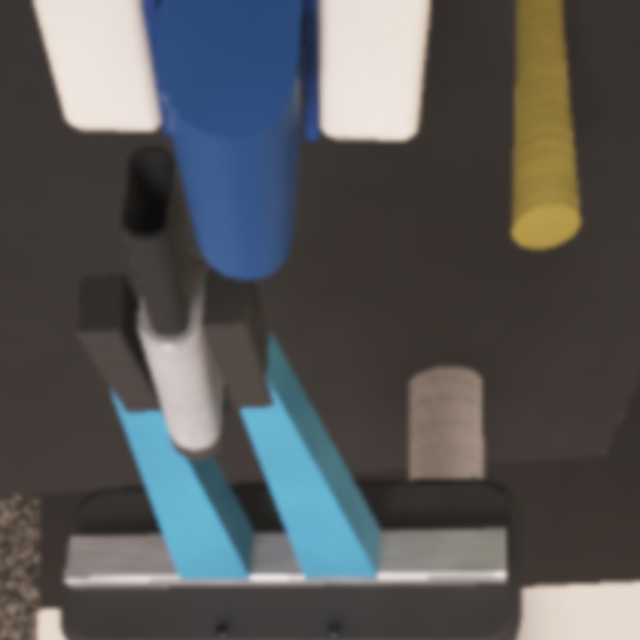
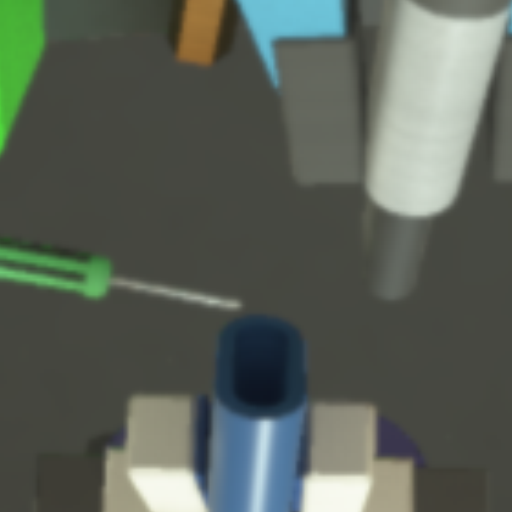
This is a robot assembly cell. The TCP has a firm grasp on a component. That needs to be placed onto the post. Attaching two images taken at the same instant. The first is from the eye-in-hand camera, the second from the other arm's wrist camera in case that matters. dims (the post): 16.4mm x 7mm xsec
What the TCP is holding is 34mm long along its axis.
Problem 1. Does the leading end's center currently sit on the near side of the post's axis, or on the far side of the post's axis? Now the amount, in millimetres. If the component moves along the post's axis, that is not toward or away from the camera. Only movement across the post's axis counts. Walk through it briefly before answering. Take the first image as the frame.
The first image: leading end at x=247, y=190, post at x=148, y=192
The second image: leading end at x=261, y=363, post at x=389, y=247
Let g be the gap along the axis, d the offset away from the first image's camera, and s the offset to the right in the first image
s ≈ 13.5 mm
In the first image it looks -1.6 mm out along the axis: 0.71 g + 0.7 d - 0.04 s = -1.6
In the second image it looks 19.3 mm out along the axis: 0.57 g - 0.82 d - 0.04 s = 19.3
Solving: g = 13.3 mm, d = -15.0 mm
Answer: near side, 15.0 mm
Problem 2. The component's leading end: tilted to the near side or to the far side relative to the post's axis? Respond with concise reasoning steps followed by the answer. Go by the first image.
If it were straight, the component would be seen about 45° from end-on
It's seen about 24° from end-on
Its rear end leans 45 - 24 = 21° to the near side, so its leading end points to the far side
Answer: far side
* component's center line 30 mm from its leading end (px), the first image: x=233, y=33
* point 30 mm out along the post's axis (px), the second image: x=367, y=353
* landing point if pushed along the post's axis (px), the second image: x=262, y=315
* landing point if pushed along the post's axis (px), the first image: x=254, y=267
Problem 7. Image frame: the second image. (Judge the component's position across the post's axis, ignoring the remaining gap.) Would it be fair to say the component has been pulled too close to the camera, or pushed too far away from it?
pulled
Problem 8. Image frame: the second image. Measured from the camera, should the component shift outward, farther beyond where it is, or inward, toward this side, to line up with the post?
Outward
